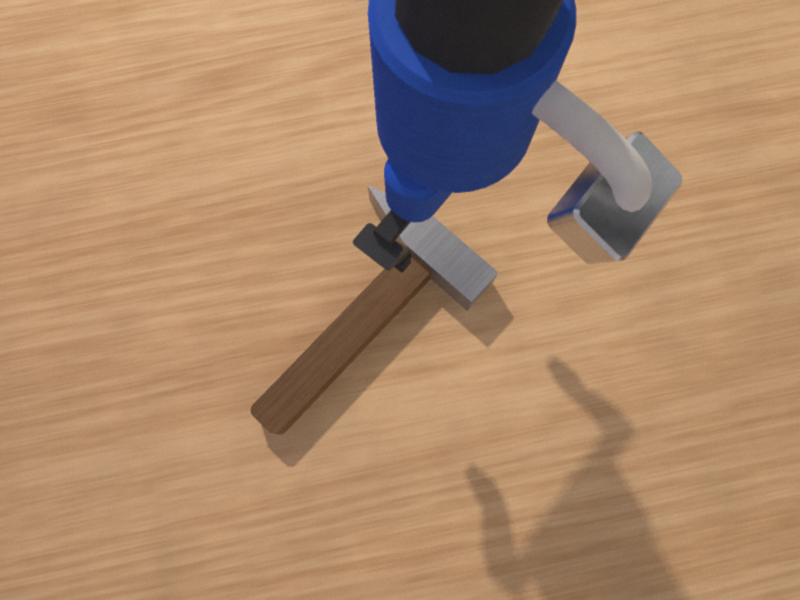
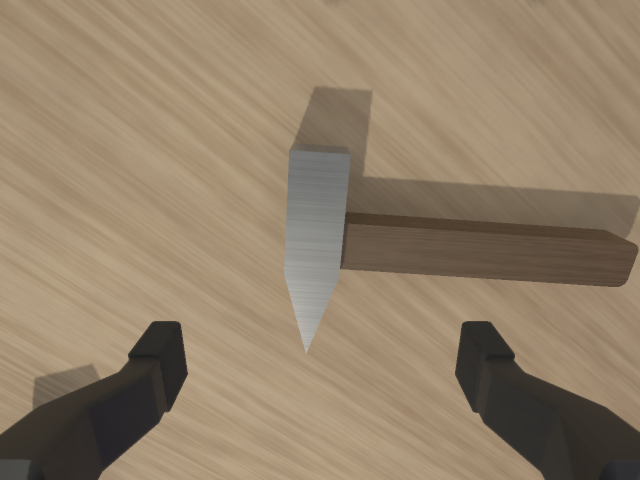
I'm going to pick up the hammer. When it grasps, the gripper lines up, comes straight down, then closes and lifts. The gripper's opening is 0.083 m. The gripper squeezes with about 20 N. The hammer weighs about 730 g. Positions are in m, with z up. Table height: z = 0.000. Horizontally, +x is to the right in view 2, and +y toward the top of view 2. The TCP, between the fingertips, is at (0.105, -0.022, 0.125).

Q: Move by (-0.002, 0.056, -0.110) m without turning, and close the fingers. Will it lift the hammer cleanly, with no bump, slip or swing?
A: No.
